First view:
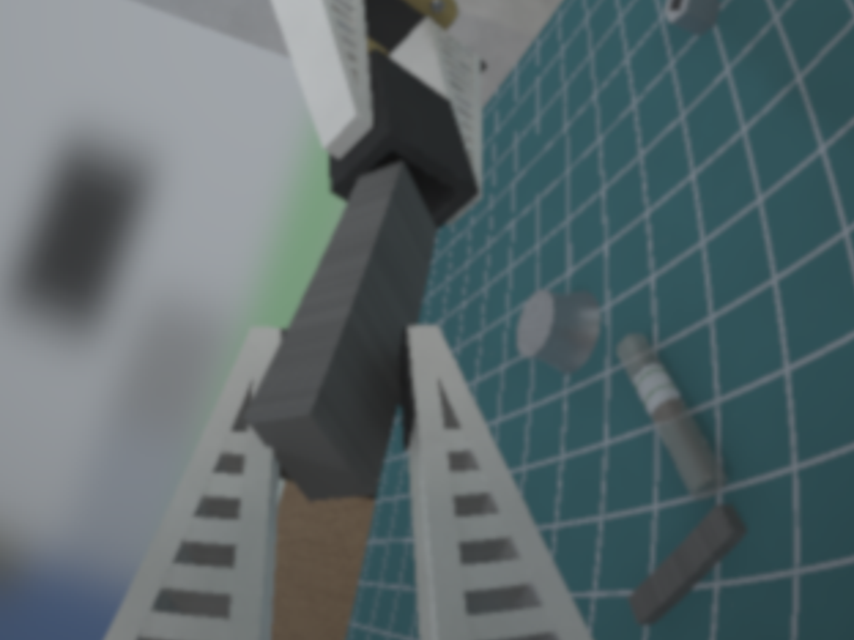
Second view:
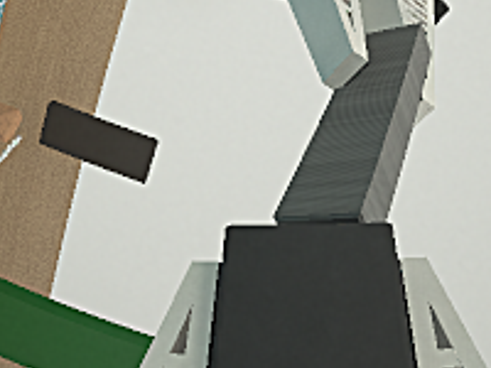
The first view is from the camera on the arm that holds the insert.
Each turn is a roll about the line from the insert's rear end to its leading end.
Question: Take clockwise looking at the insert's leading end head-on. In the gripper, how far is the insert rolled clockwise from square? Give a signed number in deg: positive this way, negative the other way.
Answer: +27
